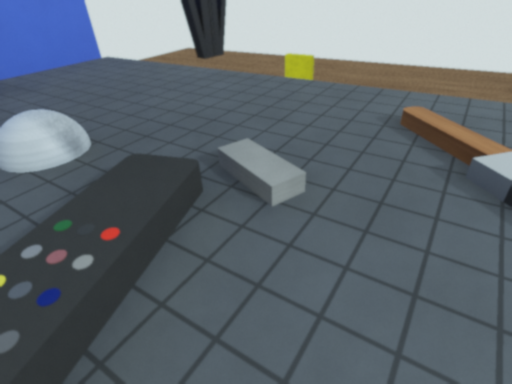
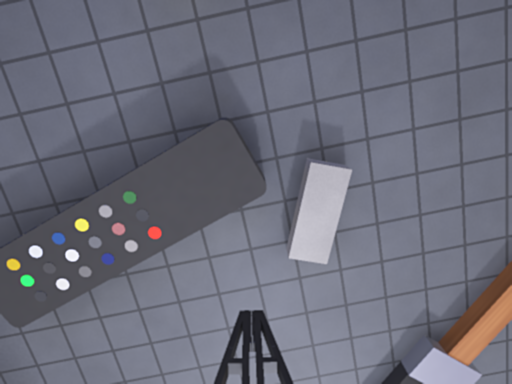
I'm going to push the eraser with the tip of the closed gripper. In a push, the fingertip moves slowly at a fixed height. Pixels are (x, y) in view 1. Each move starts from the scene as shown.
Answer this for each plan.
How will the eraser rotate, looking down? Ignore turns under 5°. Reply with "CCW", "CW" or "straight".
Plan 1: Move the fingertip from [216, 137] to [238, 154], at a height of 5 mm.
straight
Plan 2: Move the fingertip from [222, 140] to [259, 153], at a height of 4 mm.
CW
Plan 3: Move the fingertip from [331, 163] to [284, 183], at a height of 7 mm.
CW
